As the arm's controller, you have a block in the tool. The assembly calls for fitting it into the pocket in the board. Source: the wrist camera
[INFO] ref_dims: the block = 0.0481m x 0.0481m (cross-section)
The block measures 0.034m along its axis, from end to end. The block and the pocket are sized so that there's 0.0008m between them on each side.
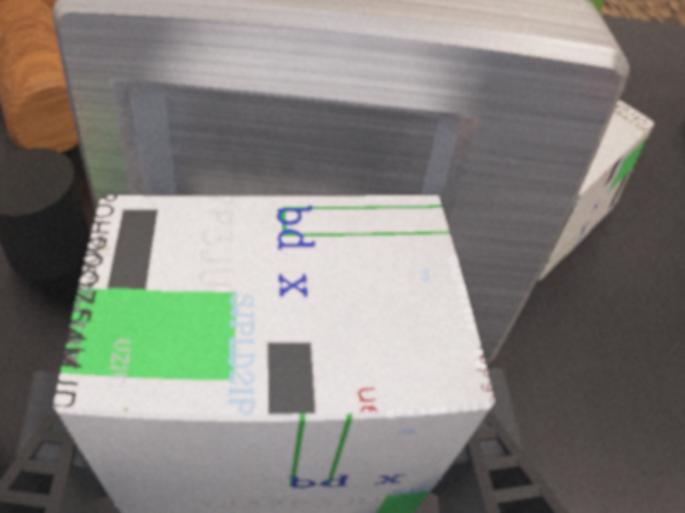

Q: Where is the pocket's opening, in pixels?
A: x=283, y=226

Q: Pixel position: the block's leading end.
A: x=268, y=296

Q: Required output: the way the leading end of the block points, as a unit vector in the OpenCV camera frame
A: [0.00, -0.65, 0.76]

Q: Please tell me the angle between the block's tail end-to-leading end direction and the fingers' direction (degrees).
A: 0

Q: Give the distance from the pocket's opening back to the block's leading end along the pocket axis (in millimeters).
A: 8.9

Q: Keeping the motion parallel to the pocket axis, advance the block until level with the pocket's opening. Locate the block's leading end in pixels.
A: x=276, y=257

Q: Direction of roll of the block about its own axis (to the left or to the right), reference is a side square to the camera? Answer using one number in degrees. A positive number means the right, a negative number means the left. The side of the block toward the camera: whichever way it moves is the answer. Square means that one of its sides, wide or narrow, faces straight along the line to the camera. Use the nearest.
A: 2

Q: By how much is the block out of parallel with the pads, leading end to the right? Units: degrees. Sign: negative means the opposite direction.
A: 0

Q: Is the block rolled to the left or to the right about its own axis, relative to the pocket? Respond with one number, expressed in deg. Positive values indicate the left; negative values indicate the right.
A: 0

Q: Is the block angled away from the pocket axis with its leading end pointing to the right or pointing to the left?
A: left

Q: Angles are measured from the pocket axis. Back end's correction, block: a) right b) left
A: b

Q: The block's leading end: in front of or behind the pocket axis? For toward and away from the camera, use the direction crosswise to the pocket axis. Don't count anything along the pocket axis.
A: behind

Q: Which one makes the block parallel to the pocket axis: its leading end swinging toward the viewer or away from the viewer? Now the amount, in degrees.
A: 1° toward

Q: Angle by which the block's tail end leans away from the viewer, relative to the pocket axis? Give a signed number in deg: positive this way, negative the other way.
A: -1
